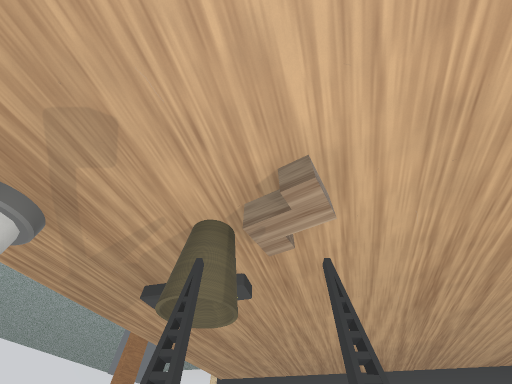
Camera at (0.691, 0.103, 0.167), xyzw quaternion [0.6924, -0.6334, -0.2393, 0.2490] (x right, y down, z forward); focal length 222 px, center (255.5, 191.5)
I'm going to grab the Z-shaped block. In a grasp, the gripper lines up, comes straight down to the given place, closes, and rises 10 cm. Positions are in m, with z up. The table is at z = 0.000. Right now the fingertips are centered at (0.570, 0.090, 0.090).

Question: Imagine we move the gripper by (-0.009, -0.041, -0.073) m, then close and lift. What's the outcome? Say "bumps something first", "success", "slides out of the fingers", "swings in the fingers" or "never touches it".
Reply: success

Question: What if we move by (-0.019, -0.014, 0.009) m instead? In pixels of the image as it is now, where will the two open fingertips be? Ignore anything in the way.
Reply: (223, 290) and (339, 290)

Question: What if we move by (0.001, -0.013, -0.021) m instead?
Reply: (228, 234) and (336, 233)

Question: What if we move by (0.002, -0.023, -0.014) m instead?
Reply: (241, 242) and (353, 242)

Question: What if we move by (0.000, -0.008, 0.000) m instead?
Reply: (216, 261) and (336, 262)

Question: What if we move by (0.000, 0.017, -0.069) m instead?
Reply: (199, 188) and (285, 187)

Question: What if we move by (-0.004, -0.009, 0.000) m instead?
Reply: (217, 265) and (335, 265)

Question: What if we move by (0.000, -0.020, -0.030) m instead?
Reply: (238, 226) and (341, 226)
